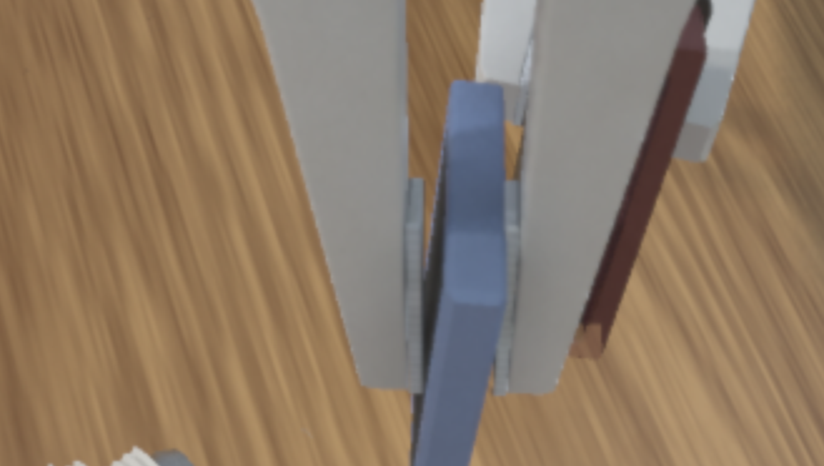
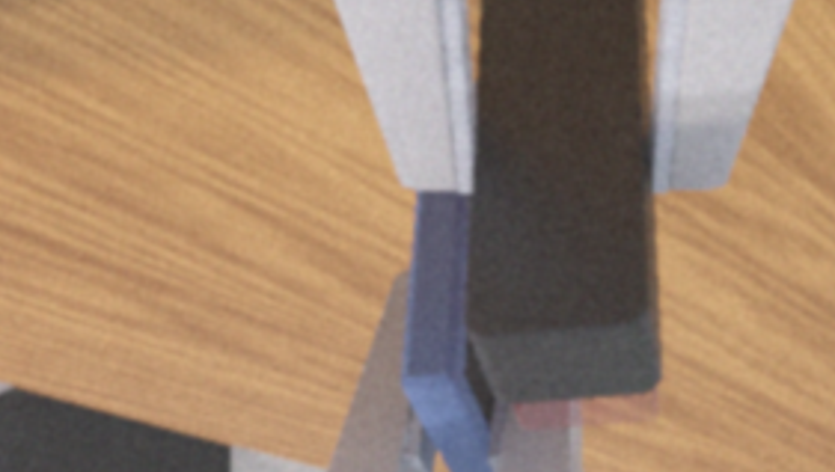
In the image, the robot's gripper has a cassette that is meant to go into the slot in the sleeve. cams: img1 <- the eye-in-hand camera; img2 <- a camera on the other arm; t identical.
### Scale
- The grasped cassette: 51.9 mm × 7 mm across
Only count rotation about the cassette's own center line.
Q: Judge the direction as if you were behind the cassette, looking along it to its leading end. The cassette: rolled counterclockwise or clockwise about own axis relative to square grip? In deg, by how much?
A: clockwise, 6 deg

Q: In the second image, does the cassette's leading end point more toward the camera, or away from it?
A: toward

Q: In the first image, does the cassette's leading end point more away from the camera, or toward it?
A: away

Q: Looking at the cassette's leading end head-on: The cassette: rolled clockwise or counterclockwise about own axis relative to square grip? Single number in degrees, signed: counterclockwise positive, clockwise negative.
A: 6

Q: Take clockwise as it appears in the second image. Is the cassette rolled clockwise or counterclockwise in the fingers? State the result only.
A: counterclockwise
